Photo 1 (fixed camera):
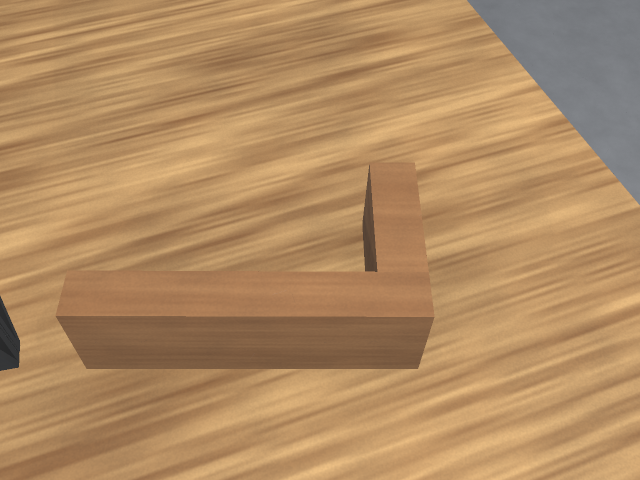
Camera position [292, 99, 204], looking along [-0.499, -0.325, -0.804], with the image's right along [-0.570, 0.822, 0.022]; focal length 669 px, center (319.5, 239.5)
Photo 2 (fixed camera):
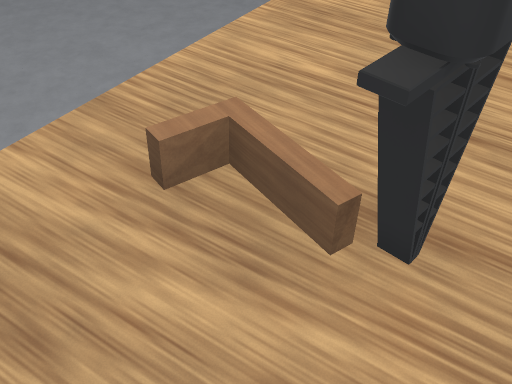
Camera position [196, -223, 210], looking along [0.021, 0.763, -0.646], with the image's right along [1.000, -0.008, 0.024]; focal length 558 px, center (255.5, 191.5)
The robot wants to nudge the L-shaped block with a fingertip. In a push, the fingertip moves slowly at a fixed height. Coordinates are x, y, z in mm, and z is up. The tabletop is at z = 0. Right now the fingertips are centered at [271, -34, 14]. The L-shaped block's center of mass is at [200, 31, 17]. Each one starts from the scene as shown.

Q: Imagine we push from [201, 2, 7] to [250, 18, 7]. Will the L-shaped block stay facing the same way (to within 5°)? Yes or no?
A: No

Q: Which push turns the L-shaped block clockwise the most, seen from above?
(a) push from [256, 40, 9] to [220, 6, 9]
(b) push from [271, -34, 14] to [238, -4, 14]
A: (a)
